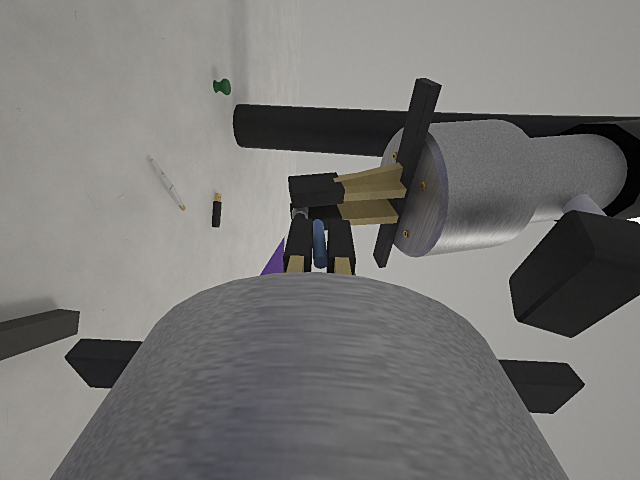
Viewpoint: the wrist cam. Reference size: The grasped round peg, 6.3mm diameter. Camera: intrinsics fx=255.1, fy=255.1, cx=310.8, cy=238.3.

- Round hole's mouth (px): (299, 217)
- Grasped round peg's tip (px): (317, 221)
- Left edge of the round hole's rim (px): (293, 217)
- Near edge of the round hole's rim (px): (299, 213)
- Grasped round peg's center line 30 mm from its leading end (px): (319, 252)
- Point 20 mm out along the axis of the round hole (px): (296, 242)
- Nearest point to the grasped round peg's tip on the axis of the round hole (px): (299, 222)
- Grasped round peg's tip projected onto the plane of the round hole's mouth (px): (317, 217)
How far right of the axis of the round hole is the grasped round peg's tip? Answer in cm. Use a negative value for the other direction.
0.99
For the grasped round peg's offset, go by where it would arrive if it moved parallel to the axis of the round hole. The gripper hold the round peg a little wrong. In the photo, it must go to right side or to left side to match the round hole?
Left side
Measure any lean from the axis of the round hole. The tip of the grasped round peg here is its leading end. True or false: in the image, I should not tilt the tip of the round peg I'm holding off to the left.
True
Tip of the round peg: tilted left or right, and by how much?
Left by 2.6°
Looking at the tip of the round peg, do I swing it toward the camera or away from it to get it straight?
Toward
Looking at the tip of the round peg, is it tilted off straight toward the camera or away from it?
Away
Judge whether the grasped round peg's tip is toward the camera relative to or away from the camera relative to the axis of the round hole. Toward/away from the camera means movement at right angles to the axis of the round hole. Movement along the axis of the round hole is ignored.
Toward
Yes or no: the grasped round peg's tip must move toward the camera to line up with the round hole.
No
